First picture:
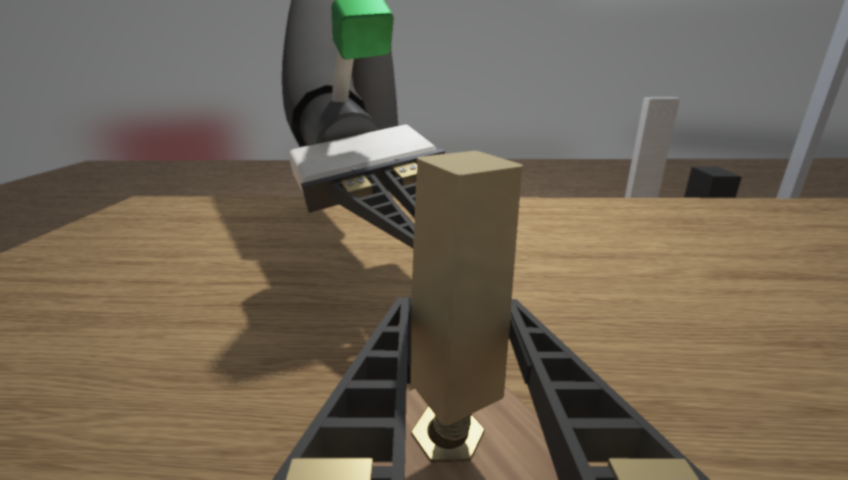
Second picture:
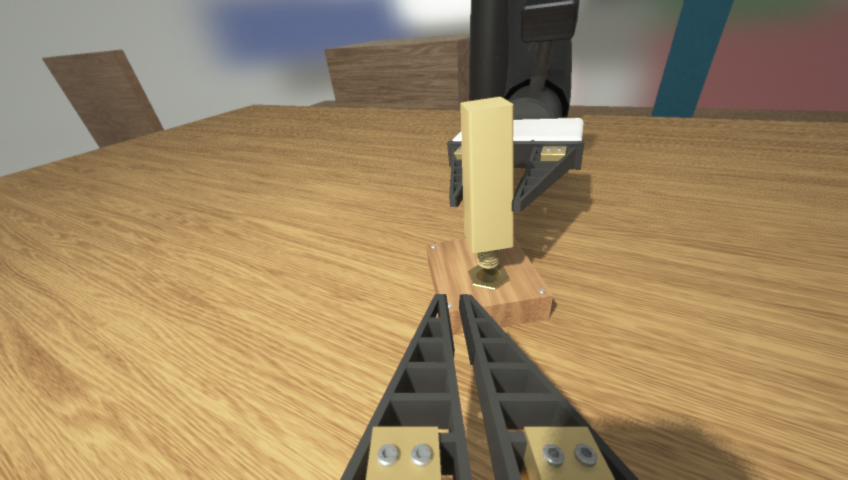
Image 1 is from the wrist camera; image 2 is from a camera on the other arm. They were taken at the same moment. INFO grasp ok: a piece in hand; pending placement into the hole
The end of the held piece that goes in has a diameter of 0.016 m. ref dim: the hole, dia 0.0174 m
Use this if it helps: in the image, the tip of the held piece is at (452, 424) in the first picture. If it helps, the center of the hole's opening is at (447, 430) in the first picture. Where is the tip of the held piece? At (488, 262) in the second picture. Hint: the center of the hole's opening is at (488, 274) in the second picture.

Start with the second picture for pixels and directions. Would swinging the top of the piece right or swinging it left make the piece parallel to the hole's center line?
Right
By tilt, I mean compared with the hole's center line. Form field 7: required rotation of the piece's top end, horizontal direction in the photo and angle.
Right, 1.9°
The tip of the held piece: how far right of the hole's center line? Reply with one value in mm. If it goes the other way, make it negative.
0
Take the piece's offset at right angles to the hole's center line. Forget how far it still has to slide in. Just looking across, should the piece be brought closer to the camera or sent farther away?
closer
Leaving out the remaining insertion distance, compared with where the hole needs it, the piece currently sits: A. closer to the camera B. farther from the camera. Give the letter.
B
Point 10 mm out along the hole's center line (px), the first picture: (448, 413)
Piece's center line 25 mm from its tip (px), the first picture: (455, 378)
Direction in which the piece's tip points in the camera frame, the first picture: [-0.02, 0.92, 0.39]
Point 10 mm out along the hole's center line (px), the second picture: (488, 264)
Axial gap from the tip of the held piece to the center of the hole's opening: 8 mm
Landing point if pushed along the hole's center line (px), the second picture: (487, 270)
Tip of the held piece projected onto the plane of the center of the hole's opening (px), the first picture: (452, 438)
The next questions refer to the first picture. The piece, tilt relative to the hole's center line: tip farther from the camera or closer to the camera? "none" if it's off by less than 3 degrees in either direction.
none
